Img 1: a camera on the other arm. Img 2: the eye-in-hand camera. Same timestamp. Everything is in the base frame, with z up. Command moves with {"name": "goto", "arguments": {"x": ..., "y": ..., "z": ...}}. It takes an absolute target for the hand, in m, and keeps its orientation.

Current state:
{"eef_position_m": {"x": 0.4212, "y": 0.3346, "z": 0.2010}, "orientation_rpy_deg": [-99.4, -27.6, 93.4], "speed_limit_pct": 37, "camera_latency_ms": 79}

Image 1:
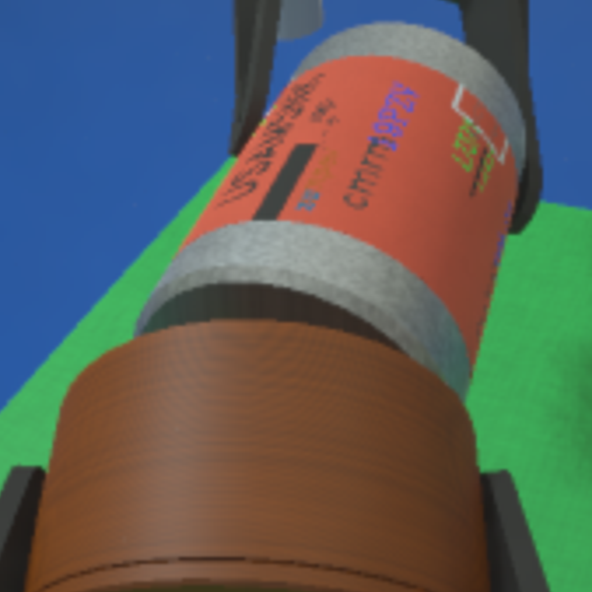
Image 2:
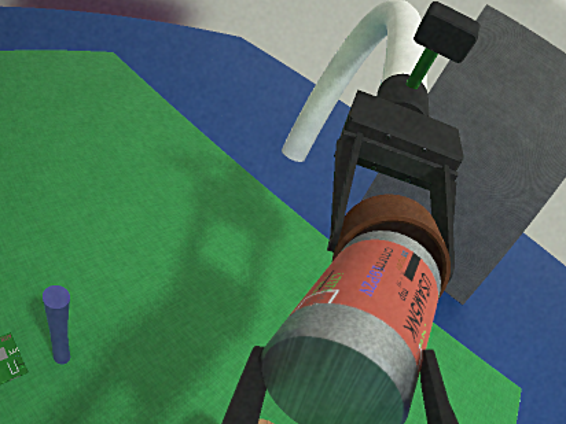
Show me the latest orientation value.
[-99.4, -27.6, 93.4]
